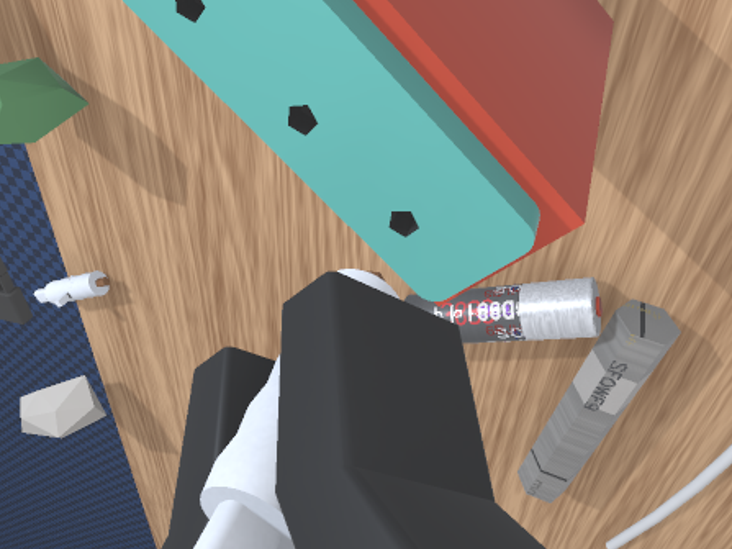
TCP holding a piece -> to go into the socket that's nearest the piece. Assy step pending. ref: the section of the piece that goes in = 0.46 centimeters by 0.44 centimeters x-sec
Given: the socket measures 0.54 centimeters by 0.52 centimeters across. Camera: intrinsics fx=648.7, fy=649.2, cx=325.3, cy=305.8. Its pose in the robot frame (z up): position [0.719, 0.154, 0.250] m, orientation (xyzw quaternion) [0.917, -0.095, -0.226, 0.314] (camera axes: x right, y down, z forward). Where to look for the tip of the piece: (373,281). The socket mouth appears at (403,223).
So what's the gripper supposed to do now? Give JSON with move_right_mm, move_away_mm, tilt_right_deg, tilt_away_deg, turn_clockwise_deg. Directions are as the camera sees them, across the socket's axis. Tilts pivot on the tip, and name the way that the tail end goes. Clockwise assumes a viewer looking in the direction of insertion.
{"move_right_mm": 0.0, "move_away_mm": 0.0, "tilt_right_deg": 0, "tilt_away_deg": 0, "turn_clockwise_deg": 0}
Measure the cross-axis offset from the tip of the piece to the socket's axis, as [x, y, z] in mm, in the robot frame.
[0.0, 0.0, 0.0]
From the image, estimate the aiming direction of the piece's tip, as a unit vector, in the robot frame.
[0.00, 0.00, -1.00]
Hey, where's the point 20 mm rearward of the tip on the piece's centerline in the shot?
(326,372)
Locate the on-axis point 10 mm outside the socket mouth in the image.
(386,256)
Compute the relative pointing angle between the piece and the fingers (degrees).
27
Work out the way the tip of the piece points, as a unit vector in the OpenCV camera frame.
[0.36, -0.62, 0.70]
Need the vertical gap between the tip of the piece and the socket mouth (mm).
16.6
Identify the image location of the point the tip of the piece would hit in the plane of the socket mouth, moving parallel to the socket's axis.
(403,223)
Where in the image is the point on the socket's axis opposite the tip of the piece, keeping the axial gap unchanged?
(373,281)
